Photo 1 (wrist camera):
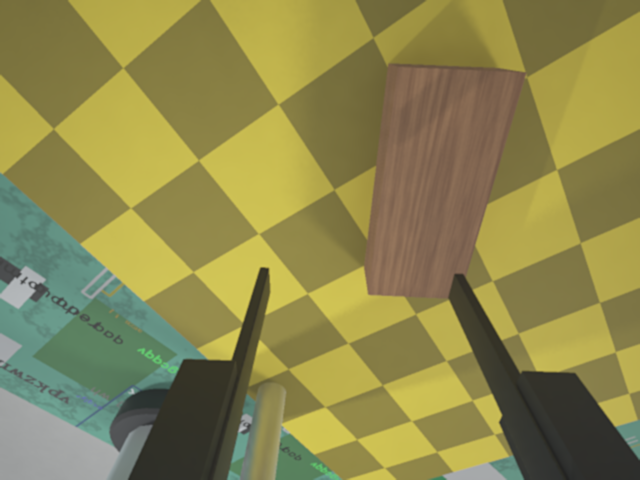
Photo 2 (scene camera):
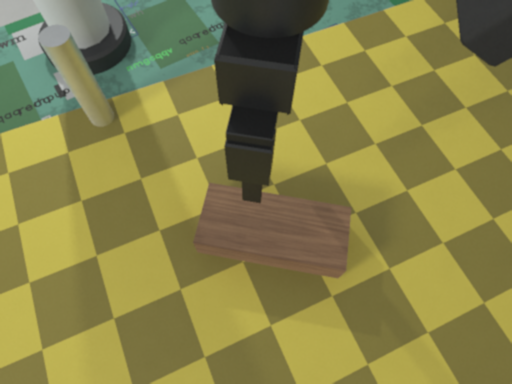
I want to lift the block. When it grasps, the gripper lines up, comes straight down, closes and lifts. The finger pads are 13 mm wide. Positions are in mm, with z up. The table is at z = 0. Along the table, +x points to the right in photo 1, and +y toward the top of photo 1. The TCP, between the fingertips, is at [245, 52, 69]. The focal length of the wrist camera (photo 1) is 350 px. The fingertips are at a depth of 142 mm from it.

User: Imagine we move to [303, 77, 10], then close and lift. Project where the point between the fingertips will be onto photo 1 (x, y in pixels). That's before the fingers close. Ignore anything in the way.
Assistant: [465, 176]

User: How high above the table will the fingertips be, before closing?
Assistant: 10 mm

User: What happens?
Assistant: A finger hits the block on the way in.

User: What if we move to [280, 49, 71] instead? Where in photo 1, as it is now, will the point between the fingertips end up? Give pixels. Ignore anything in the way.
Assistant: [446, 291]

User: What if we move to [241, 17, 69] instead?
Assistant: [345, 344]

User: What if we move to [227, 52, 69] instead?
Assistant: [315, 281]

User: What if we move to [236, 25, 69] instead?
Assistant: [334, 330]
